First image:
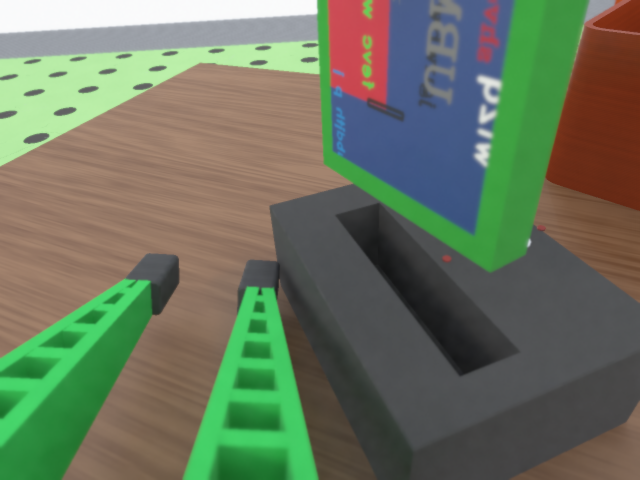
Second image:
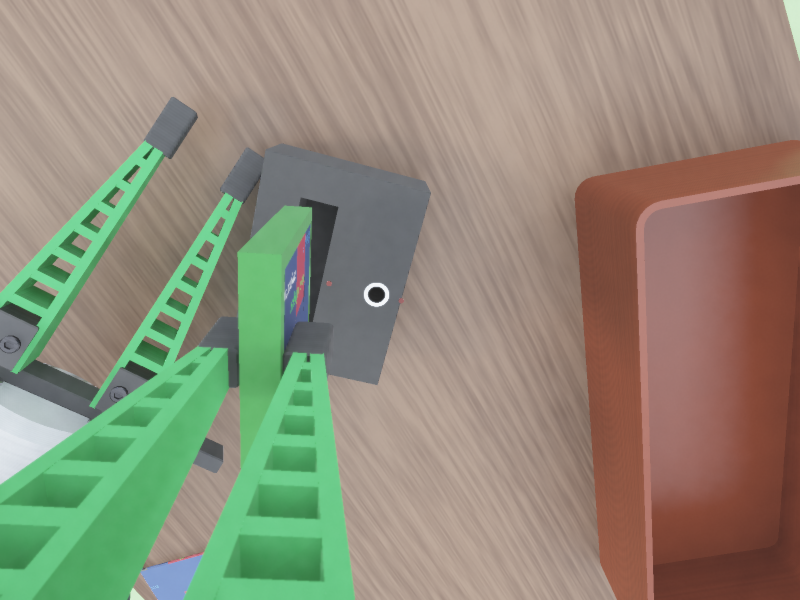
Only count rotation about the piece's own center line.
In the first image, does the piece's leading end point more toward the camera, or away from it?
away
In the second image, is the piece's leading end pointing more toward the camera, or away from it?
away
